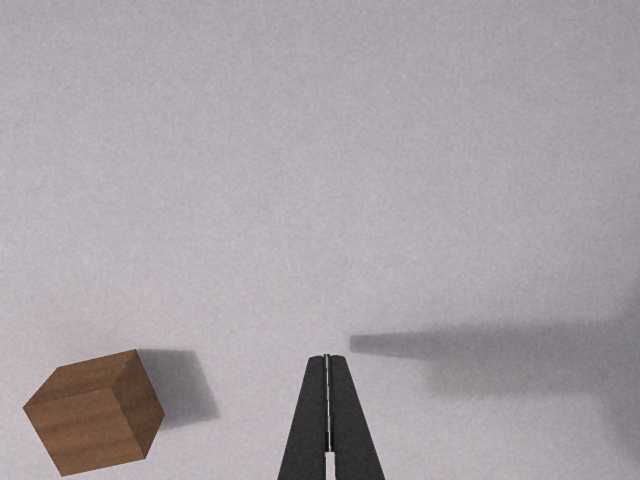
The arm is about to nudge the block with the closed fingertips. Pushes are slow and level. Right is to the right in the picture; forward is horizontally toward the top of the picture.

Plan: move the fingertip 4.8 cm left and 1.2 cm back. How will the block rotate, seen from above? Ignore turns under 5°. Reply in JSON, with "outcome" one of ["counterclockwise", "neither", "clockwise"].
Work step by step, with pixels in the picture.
The push goes from [327, 362] to [127, 406].
In the picture, it goes mostly left.
The center of mass is at [99, 411].
The push's line passes through the center of mass.
Pushing left, through the center of mass, slides it with almost no turn.
Answer: {"outcome": "neither"}
